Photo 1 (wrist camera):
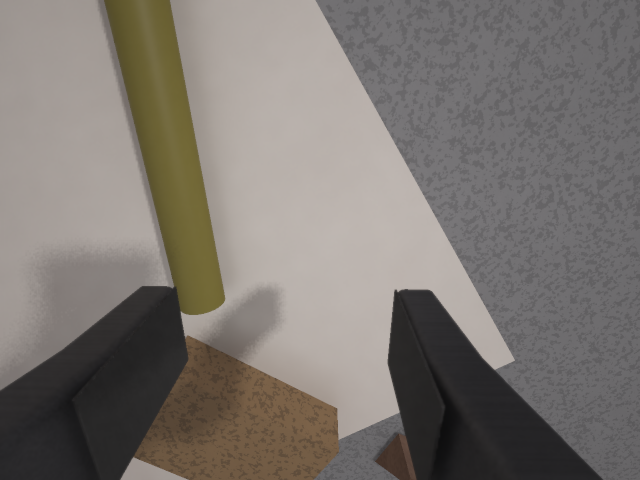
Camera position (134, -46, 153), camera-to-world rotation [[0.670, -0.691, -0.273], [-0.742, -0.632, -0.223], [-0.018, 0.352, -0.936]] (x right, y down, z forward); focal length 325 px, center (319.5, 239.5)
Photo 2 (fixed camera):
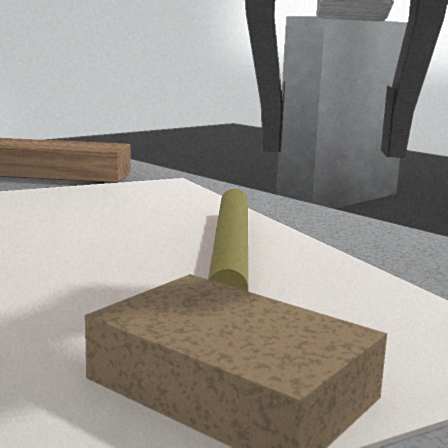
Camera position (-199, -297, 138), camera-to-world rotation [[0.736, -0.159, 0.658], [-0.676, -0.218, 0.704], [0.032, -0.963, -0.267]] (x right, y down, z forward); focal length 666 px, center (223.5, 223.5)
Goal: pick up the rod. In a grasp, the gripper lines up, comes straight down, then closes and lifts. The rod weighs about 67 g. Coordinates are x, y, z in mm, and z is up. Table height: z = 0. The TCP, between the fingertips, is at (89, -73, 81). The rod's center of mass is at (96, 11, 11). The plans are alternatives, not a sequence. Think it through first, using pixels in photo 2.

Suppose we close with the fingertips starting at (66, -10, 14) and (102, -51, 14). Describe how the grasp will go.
Open fingertips: (219, 248) and (309, 253)
Their height above the table: 14 mm
Way in: a finger hits the rod at (221, 233).
Answer: A finger hits the rod on the way in.

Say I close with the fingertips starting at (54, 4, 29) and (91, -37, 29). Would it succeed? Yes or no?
Open fingertips: (190, 222) and (280, 227)
Their height above the table: 29 mm
Way in: clear.
Between the pads: nothing. They close 7 mm short of it.
Answer: No

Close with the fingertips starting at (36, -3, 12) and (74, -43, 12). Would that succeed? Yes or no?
Open fingertips: (175, 256) and (268, 261)
Their height above the table: 12 mm
Way in: clear.
The fingers overlap it by 10 mm from their tips.
Width at the pads: 21 mm
Once gripped, the pads press on it about 10° from head-on.
Weight: about 67 g
Center of mass: (231, 236), 53 mm horizontally from the middle of where it's gripped
The pads can hold that.
Answer: Yes

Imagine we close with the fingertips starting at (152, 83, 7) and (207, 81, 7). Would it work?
Open fingertips: (221, 208) and (270, 199)
Their height above the table: 7 mm
Way in: a finger hits the rod at (231, 193).
Answer: No.

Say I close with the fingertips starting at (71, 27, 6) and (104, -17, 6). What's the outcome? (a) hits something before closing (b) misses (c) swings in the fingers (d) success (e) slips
Open fingertips: (187, 244) and (270, 251)
Their height above the table: 6 mm
Way in: clear.
The fingers overlap it by 16 mm from their tips.
Width at the pads: 24 mm
Once gripped, the pads press on it head-on.
Weight: about 67 g
Center of mass: (231, 236), 10 mm horizontally from the middle of where it's gripped
The pads can hold that.
Answer: d
